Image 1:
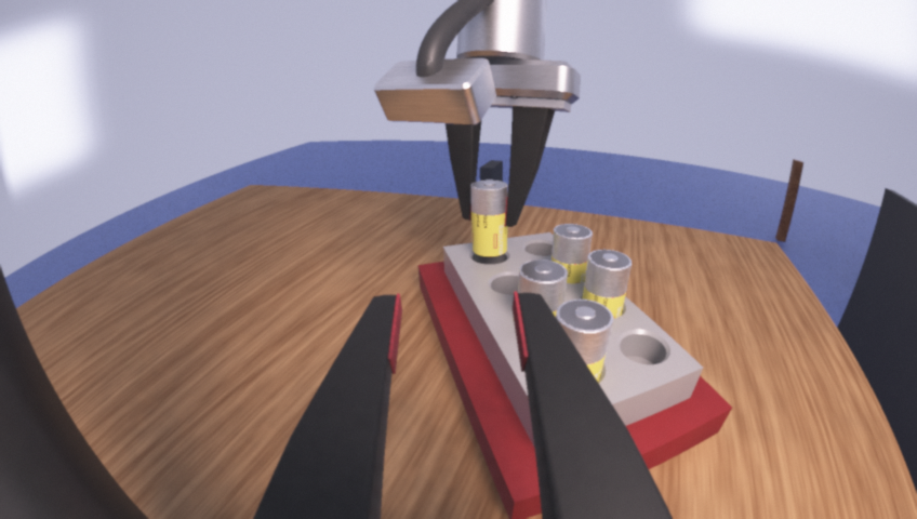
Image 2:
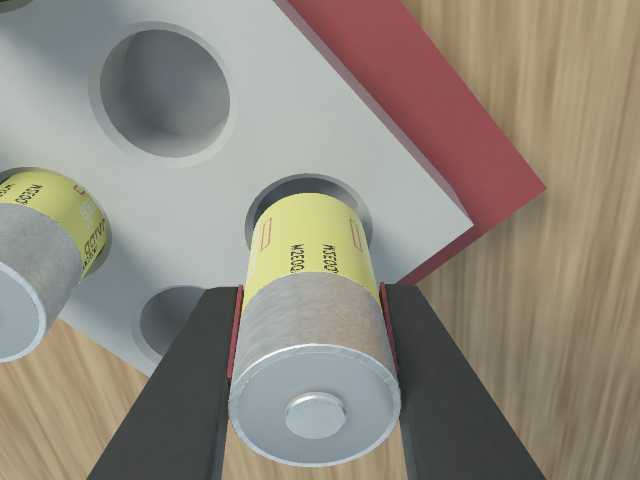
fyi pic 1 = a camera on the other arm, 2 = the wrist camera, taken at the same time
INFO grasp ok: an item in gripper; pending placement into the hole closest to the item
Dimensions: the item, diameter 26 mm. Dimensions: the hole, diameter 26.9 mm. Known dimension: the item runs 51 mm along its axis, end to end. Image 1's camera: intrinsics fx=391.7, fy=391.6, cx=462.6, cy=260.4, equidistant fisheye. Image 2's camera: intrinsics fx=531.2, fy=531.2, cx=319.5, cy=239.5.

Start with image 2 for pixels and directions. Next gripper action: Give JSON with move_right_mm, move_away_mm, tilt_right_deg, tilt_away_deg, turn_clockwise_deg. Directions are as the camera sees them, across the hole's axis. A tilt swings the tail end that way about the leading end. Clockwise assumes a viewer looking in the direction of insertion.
{"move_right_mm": 0.0, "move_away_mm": -0.2, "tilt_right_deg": -1, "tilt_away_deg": 0, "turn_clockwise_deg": 0}

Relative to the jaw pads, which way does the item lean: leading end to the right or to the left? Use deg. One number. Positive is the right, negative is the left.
-1

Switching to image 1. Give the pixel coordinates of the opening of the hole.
[489, 255]

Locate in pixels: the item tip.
[489, 249]

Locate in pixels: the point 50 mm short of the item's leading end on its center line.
[489, 184]

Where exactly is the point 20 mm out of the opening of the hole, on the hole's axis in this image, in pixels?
[489, 230]

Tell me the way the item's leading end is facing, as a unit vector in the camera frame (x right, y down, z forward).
[0.03, 0.89, 0.45]

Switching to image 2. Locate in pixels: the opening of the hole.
[308, 232]

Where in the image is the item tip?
[308, 243]

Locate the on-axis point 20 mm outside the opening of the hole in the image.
[309, 279]

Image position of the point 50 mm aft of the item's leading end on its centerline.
[315, 412]

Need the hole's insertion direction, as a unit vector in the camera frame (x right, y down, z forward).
[-0.03, -0.50, 0.87]

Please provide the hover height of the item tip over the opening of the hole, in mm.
5 mm

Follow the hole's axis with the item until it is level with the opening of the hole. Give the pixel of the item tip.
[308, 233]

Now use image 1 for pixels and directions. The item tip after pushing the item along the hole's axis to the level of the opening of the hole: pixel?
[489, 255]
